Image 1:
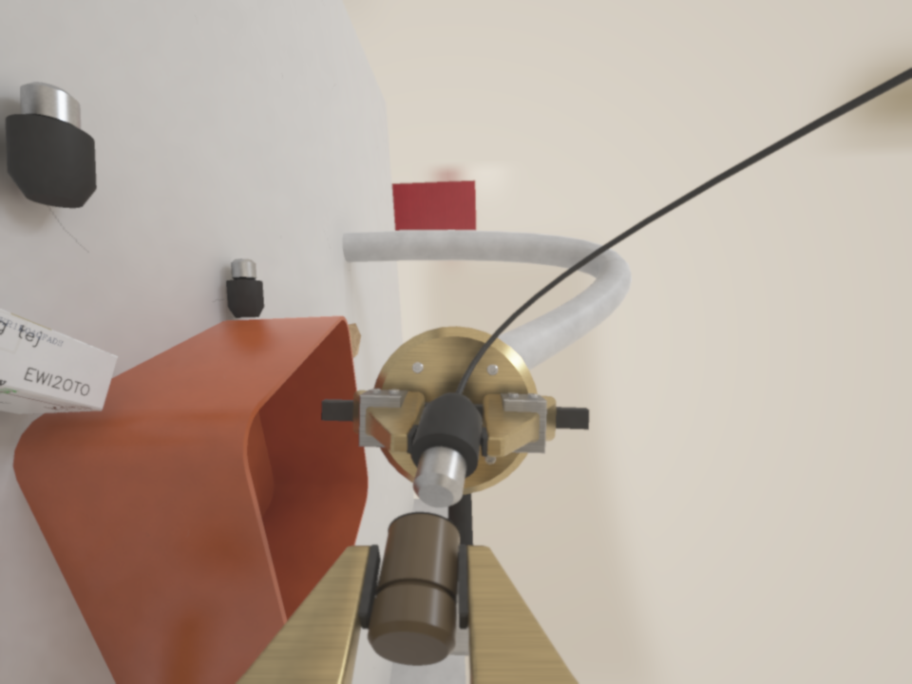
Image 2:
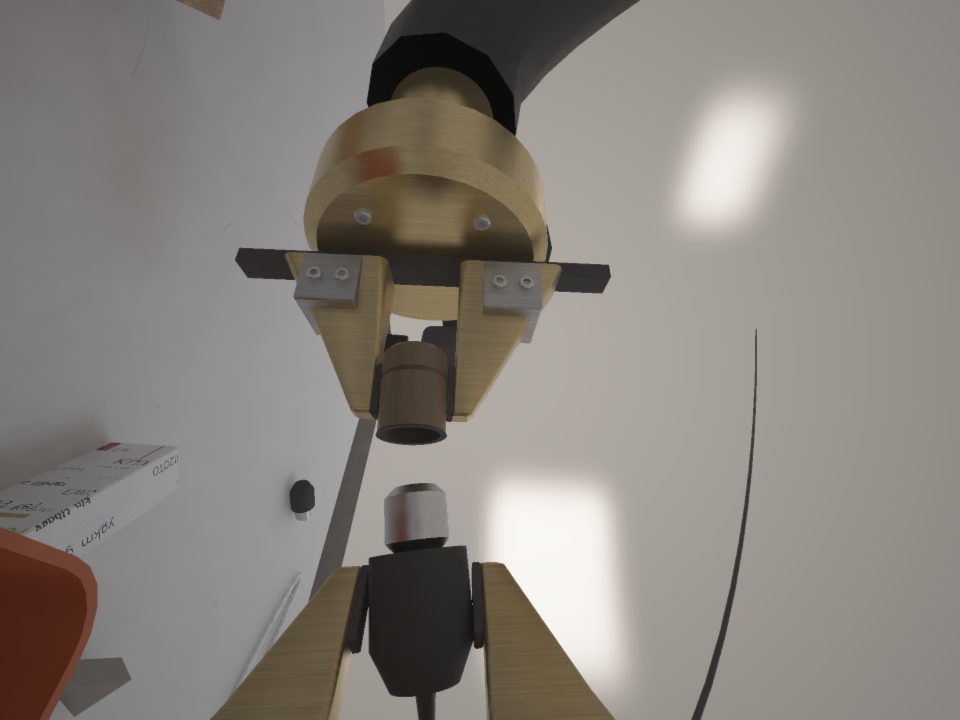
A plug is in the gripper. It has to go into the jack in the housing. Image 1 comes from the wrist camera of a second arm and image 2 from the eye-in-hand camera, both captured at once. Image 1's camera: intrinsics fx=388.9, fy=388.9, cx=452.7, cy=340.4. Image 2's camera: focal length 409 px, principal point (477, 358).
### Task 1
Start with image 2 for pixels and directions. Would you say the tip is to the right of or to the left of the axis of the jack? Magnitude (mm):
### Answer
1.4 mm right
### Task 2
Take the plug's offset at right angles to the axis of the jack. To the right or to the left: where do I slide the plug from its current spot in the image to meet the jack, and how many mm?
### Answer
To the left, 1.4 mm
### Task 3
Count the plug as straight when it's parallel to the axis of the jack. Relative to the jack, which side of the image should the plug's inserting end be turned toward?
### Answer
Right
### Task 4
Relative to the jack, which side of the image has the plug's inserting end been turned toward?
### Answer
Left
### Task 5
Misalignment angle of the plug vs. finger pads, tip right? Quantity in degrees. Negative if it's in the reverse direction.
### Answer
-5
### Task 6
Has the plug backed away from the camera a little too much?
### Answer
No
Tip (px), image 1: (436, 496)
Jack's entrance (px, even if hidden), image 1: (424, 534)
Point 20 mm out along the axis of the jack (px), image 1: (431, 470)
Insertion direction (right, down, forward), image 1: [-0.05, 0.52, -0.85]
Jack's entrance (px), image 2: (411, 435)
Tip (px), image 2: (415, 487)
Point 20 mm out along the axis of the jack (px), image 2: (407, 517)
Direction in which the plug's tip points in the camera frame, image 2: [-0.12, -0.89, 0.44]
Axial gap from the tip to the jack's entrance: 13.6 mm
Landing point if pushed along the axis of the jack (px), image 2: (417, 432)
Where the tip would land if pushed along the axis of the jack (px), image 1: (431, 542)
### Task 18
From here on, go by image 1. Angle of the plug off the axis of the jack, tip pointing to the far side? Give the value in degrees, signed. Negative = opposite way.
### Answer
1
